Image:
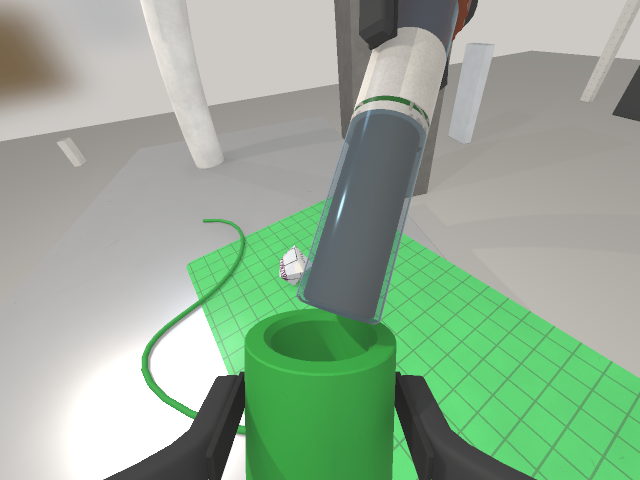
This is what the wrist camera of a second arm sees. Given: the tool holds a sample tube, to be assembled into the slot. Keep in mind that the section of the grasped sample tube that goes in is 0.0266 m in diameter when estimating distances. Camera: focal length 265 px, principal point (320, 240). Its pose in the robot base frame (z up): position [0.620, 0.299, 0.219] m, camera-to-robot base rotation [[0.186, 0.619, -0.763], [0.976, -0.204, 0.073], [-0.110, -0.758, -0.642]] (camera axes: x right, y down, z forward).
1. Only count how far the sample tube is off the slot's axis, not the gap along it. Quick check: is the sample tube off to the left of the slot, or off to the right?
It's off to the right.

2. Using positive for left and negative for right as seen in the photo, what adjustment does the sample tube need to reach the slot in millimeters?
+4.7 mm

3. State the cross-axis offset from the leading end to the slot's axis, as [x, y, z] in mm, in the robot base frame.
[0.7, -4.8, 1.7]

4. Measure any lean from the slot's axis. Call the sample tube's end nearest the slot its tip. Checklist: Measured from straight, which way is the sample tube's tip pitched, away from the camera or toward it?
The tip is pitched 15° toward the camera.

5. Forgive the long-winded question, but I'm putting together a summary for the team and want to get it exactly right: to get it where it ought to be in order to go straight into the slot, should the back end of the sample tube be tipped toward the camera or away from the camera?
Toward

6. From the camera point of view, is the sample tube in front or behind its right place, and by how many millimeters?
Behind, 2.2 mm

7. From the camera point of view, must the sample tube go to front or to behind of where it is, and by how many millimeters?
To front, 2.2 mm

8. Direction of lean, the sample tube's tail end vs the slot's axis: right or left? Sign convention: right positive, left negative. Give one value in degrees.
16

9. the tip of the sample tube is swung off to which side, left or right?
left

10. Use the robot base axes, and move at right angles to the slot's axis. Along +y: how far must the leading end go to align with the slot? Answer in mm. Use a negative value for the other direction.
-4.8

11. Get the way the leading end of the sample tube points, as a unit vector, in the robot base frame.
[0.66, -0.49, -0.57]
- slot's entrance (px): (320, 332)
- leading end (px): (336, 311)
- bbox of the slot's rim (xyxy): [270, 314, 370, 357]
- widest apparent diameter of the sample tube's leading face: 79 px
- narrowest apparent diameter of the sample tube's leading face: 5 px
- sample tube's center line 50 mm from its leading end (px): (377, 165)
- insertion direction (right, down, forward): [-0.01, 1.00, 0.07]
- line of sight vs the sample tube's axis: 86°
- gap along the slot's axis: 5.7 mm
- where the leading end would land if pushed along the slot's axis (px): (336, 329)
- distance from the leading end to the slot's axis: 5.2 mm
